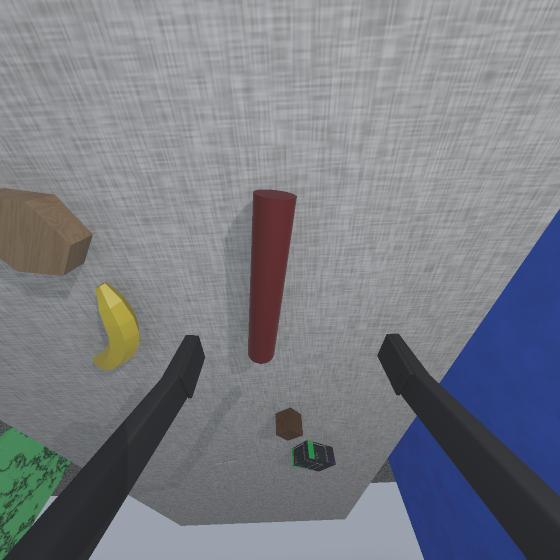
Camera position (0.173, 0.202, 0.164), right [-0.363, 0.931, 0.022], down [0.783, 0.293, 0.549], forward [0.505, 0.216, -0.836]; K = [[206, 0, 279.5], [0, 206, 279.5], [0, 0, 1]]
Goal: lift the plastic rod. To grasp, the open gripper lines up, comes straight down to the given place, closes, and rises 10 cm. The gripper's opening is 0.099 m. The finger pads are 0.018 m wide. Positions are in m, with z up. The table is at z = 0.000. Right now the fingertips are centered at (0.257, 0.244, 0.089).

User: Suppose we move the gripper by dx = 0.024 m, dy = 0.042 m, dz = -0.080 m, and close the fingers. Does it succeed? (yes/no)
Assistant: no

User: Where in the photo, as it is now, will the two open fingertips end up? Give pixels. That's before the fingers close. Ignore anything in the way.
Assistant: (265, 304) and (366, 304)

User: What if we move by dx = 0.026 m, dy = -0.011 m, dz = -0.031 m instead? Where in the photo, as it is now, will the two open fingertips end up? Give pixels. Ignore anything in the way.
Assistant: (193, 329) and (329, 328)
